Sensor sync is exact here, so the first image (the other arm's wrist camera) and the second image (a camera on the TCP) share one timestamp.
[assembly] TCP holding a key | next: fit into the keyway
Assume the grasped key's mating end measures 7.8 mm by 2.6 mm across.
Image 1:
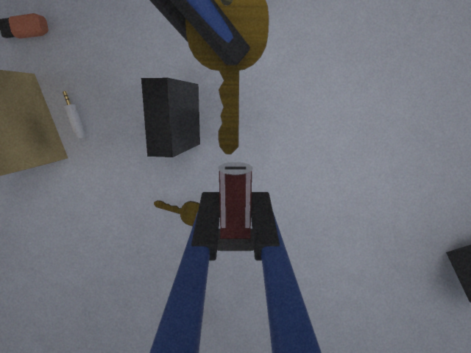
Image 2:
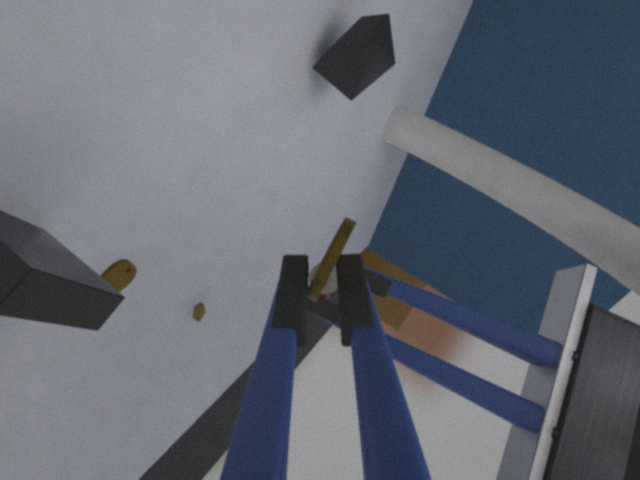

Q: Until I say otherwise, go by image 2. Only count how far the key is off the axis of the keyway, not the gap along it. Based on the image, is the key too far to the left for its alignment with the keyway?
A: Yes

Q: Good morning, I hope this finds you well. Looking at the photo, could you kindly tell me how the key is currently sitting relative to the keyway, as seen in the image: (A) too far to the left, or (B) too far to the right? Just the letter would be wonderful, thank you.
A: A

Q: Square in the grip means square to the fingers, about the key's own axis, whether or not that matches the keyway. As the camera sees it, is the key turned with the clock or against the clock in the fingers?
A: with

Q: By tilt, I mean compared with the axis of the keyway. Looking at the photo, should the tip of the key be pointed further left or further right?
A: It should be pointed further right.

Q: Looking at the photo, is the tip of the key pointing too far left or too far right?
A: It's pointing too far left.

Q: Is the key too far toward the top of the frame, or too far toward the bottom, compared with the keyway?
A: Too far toward the bottom

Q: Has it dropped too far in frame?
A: Yes
